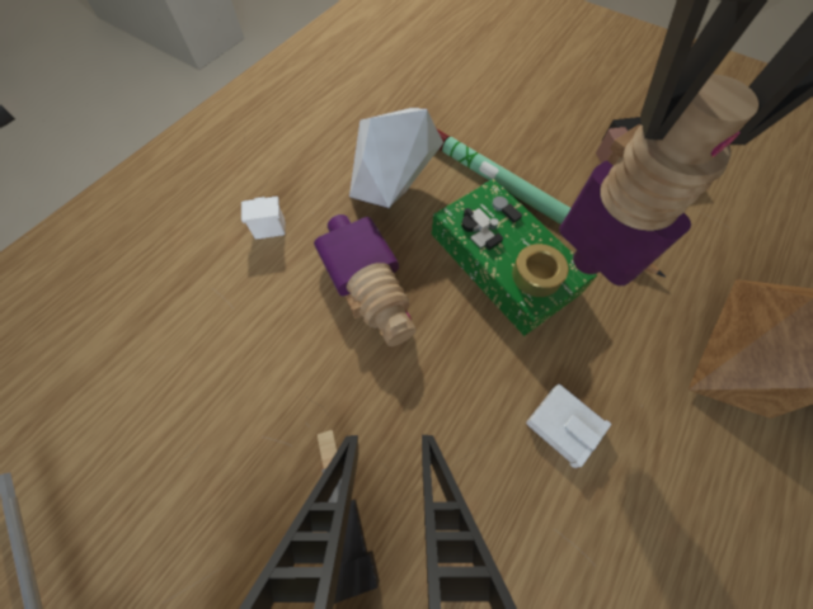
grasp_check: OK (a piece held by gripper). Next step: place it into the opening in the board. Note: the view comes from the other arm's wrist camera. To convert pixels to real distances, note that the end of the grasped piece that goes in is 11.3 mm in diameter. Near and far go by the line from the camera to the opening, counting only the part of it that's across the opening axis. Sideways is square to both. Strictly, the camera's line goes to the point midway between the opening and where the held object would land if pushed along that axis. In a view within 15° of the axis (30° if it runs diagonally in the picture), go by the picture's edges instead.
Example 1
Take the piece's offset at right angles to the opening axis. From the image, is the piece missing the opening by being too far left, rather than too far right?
No
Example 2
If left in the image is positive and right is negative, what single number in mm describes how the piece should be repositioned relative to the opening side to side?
+13.3 mm
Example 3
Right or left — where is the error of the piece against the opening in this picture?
Right
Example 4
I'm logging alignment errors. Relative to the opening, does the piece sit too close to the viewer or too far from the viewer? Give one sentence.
It sits too close to the viewer.
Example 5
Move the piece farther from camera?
Yes
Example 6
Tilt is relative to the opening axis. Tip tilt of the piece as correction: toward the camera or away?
As correction, the tip should be tilted 2.2° toward the camera.
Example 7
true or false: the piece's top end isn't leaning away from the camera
true
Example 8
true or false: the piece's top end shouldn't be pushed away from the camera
false
